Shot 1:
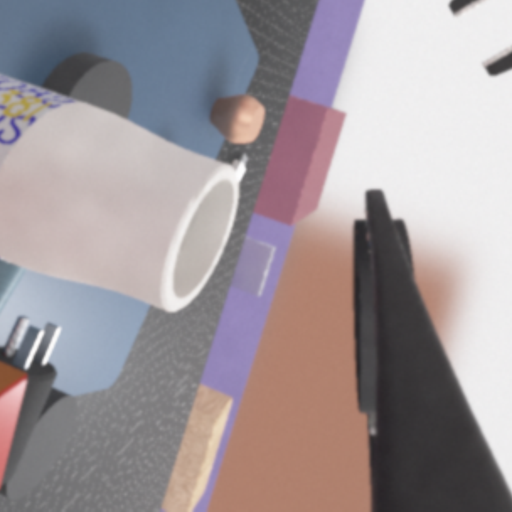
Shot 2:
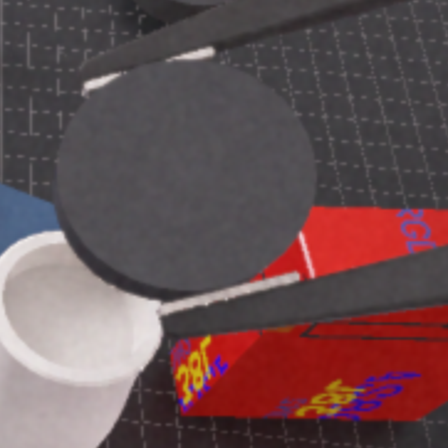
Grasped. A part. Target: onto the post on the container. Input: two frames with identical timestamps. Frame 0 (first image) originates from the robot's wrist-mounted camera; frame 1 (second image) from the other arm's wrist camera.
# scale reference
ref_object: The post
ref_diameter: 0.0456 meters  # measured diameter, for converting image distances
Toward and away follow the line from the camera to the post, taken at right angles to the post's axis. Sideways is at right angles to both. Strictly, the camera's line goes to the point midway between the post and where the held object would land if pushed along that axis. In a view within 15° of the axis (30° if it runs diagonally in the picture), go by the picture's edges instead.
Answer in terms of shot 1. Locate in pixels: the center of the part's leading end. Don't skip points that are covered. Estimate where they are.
[356, 310]
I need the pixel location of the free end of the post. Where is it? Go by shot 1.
[205, 237]
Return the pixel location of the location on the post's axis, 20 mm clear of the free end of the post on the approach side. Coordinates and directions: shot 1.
[266, 259]
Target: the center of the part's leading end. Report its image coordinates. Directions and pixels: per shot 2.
[171, 190]
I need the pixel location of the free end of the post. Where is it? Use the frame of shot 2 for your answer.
[75, 304]
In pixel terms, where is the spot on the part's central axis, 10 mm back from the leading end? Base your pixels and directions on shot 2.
[180, 176]
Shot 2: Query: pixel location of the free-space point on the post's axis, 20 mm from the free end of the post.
[97, 265]
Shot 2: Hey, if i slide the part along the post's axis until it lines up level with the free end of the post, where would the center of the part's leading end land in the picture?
[103, 299]
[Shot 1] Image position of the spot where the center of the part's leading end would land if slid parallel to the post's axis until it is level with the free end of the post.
[193, 249]
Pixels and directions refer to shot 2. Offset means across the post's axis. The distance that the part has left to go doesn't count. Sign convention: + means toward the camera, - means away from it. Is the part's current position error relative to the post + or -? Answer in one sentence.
The error is -.
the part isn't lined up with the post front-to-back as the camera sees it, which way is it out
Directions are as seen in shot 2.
back, away from the camera
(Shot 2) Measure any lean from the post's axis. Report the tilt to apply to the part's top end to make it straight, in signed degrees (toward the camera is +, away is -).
-21°
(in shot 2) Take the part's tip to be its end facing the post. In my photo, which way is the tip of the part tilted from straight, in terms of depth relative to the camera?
Away from the camera
